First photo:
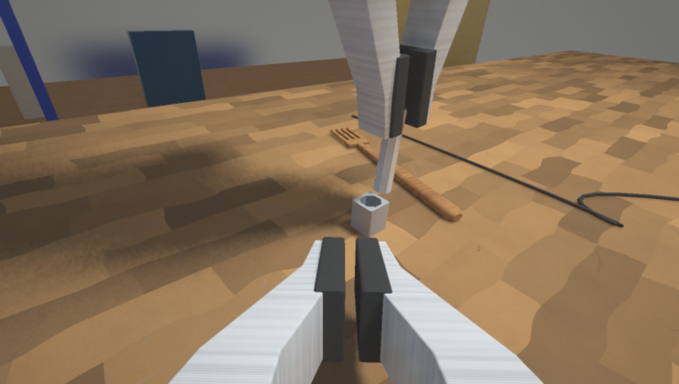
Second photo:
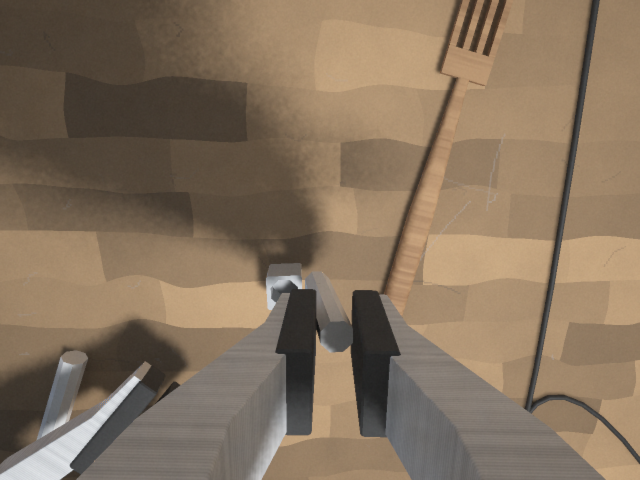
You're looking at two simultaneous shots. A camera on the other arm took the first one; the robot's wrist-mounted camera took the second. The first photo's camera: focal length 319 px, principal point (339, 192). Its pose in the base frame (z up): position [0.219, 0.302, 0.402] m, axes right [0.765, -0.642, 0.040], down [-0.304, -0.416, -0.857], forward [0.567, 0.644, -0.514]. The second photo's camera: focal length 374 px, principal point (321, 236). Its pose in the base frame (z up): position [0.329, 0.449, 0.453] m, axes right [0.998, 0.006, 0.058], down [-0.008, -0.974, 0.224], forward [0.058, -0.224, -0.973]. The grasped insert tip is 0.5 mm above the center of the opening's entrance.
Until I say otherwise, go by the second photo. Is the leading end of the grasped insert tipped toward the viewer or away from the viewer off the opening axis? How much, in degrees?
0°
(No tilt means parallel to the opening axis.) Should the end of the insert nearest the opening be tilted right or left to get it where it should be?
right
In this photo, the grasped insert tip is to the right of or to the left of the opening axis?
right
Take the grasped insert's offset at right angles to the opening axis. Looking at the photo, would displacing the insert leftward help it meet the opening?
Yes
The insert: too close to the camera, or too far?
Too close
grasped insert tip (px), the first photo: (381, 189)
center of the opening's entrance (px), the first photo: (370, 201)
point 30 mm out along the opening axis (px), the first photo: (376, 146)
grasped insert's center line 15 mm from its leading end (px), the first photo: (386, 163)
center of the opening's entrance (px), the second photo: (284, 292)
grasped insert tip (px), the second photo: (316, 282)
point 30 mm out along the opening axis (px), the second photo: (280, 328)
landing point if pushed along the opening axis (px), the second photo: (316, 282)
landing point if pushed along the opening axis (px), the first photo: (381, 190)
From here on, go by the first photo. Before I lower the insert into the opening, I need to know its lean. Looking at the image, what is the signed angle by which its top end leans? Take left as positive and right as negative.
-3°
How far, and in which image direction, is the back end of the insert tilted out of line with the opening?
3° to the right
